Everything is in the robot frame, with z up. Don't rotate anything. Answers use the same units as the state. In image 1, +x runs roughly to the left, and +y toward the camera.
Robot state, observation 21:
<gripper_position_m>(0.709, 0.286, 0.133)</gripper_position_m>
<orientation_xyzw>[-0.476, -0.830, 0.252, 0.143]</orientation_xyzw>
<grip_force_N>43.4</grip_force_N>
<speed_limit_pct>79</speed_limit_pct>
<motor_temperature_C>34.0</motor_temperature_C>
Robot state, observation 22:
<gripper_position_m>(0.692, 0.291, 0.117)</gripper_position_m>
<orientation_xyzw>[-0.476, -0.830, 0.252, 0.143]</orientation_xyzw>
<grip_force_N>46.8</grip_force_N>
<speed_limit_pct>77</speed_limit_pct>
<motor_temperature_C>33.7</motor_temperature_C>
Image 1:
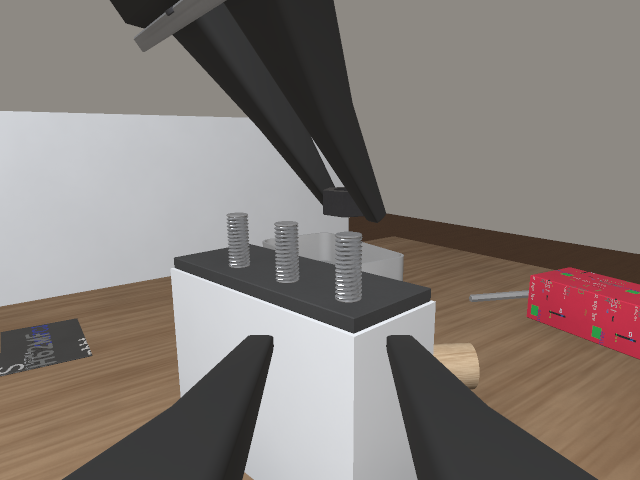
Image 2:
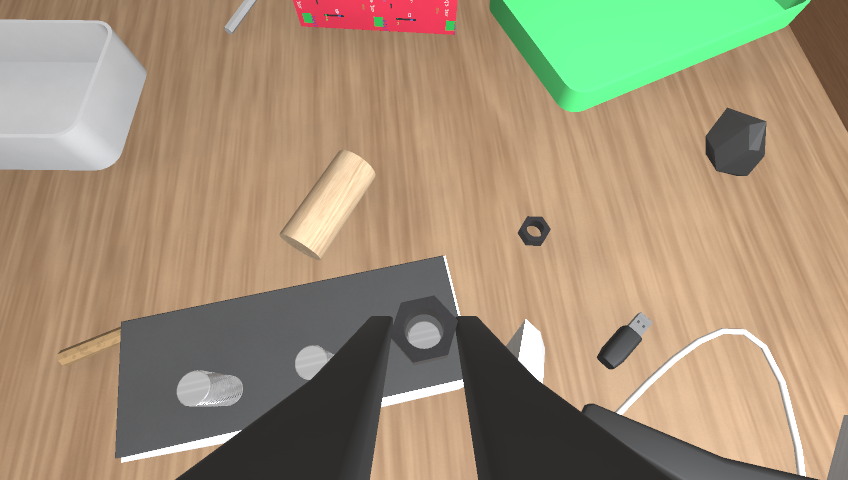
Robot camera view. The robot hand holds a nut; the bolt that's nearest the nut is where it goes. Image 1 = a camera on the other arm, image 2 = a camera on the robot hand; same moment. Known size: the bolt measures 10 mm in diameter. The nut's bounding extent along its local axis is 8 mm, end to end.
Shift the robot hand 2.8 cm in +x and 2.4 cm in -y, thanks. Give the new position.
(0.720, 0.267, 0.117)
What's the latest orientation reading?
[-0.476, -0.830, 0.252, 0.143]
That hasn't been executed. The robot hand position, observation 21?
(0.709, 0.286, 0.133)
